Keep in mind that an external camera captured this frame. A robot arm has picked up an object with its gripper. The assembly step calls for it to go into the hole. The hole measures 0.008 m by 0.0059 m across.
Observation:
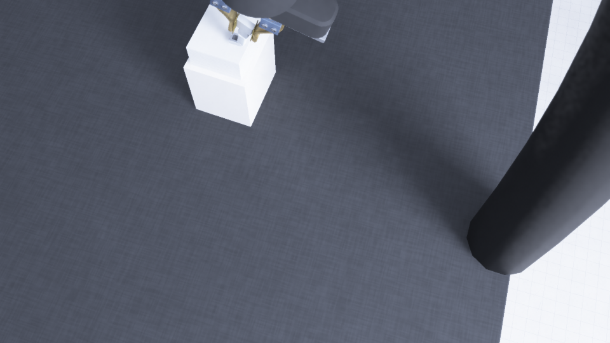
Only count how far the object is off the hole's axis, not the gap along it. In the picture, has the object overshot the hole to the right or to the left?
It has overshot to the right.
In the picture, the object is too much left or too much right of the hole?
Too much right
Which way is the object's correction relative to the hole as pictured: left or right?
Left
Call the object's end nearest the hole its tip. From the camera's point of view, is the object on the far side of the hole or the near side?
The near side
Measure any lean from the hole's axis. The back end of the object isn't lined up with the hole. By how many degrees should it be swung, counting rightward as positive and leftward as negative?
-8.5°
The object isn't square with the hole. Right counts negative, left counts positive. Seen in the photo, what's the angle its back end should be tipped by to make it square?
8.5°
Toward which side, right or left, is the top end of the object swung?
right
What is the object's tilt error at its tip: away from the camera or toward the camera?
The tip is off by 15.3° away from the camera.
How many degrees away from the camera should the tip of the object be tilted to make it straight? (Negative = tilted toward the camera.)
-15.3°
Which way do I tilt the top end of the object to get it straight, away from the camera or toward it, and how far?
Away from the camera, 15.3 degrees
